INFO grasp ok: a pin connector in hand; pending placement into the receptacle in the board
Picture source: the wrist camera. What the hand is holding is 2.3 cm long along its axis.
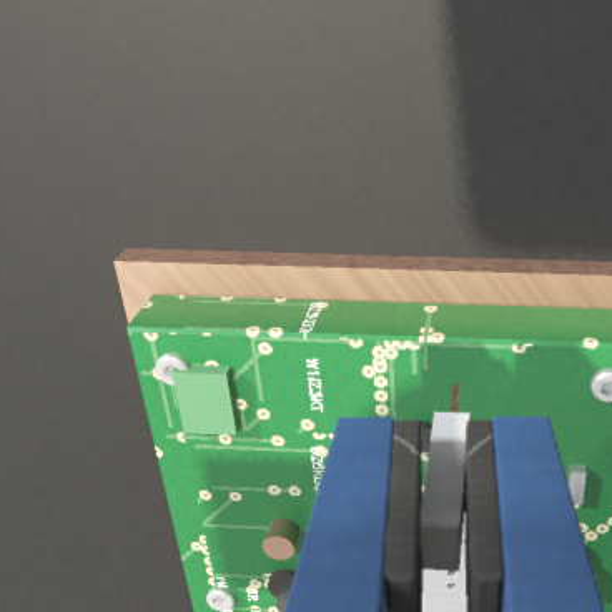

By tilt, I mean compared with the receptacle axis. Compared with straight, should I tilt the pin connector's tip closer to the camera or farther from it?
Farther from the camera.

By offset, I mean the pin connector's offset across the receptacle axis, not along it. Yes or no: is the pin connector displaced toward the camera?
Yes
